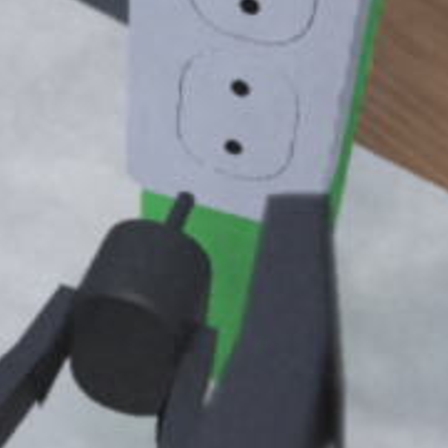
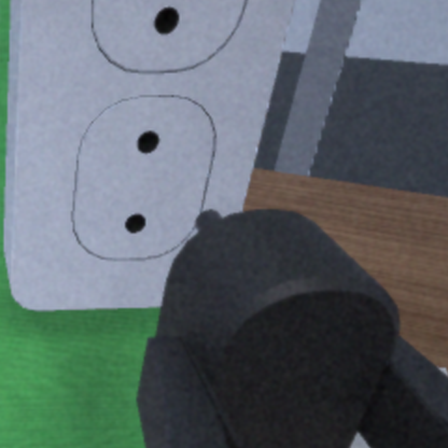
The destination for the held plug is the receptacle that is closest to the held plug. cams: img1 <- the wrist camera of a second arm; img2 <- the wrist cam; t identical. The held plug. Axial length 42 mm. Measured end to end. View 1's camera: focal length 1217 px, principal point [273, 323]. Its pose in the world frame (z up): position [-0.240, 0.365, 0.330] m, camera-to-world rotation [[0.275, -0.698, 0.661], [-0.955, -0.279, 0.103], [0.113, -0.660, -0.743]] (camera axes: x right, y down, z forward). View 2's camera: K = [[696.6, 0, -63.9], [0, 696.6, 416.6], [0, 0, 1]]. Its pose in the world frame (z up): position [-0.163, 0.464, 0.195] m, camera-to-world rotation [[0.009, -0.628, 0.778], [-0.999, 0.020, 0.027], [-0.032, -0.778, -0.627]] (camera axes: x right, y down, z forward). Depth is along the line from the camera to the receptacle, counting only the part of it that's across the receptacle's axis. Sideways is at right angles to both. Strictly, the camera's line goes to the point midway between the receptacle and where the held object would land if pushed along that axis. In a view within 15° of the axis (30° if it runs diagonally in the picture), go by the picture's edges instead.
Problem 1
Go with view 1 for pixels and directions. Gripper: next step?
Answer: It's lined up and straight, so slide it straight in.
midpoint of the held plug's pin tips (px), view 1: [184, 228]
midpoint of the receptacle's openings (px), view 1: [236, 118]
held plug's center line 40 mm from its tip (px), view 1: [124, 352]
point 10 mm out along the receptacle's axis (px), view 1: [225, 142]
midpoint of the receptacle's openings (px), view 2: [141, 184]
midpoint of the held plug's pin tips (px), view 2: [195, 269]
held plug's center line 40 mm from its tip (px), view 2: [280, 402]
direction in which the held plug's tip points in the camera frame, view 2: [0.00, -0.63, 0.78]
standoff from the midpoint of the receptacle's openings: 42.6 mm
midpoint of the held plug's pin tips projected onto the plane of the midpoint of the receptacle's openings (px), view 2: [141, 184]
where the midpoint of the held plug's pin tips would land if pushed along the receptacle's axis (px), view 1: [237, 118]
